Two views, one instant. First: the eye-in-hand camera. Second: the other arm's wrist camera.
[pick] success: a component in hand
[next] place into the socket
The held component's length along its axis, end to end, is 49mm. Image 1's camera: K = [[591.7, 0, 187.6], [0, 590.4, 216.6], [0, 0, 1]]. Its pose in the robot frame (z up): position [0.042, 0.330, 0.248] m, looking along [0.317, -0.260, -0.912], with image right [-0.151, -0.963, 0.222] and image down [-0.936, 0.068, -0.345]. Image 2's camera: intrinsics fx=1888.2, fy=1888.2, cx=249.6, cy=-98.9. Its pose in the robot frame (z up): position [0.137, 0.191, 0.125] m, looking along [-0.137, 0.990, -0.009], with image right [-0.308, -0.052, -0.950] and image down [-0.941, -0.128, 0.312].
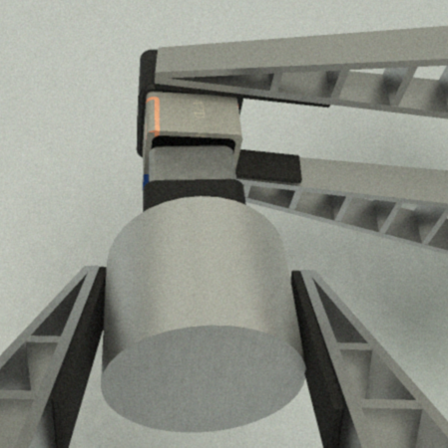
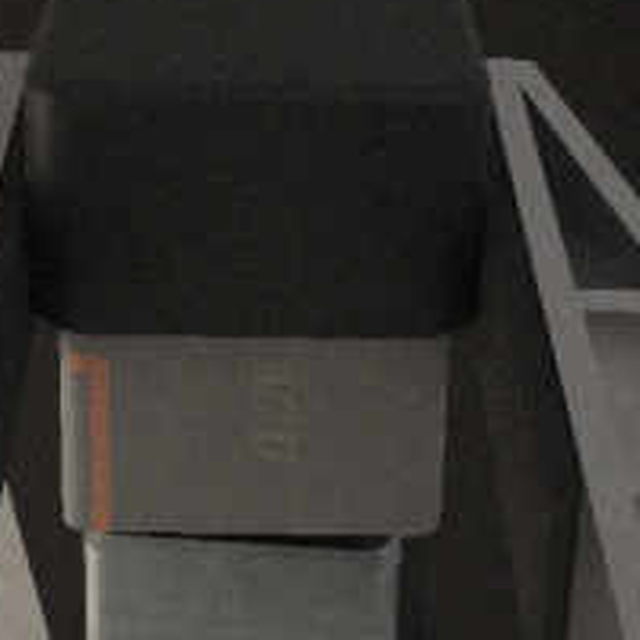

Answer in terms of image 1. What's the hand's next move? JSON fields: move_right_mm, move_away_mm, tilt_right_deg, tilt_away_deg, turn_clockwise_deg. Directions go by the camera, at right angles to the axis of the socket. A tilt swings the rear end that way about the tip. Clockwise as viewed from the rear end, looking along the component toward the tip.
{"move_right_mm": 0.2, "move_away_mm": 0.0, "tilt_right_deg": 0, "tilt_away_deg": 0, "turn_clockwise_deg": 5}
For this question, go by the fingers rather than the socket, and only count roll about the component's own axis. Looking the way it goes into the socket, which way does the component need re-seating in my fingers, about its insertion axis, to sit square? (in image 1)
Counterclockwise
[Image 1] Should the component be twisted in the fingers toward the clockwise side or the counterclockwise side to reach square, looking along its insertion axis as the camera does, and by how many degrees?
the counterclockwise side, 1.6 degrees
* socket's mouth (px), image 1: x=190, y=166
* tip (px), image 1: x=189, y=173
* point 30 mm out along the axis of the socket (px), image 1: x=197, y=282
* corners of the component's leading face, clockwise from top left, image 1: x=150, y=146, x=230, y=145, x=225, y=197, x=152, y=198
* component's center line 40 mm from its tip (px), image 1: x=200, y=341
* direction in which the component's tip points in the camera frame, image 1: [-0.04, -0.78, 0.62]
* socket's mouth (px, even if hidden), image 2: x=252, y=426
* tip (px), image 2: x=252, y=455
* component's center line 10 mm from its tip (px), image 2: x=250, y=600
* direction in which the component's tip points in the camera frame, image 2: [0.01, -0.95, -0.30]
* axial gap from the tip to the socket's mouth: 2.1 mm
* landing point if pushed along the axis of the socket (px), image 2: x=253, y=424
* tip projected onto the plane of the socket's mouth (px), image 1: x=189, y=166
